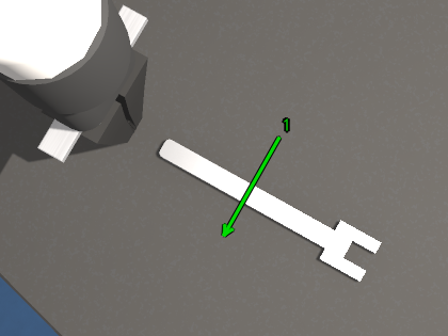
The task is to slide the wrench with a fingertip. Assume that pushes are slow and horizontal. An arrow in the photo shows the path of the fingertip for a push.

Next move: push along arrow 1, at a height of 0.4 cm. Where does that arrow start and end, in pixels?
From [279, 138] to [224, 234]

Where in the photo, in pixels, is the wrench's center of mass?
[275, 209]

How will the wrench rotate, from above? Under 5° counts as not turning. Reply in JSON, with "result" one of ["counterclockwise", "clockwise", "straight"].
{"result": "counterclockwise"}
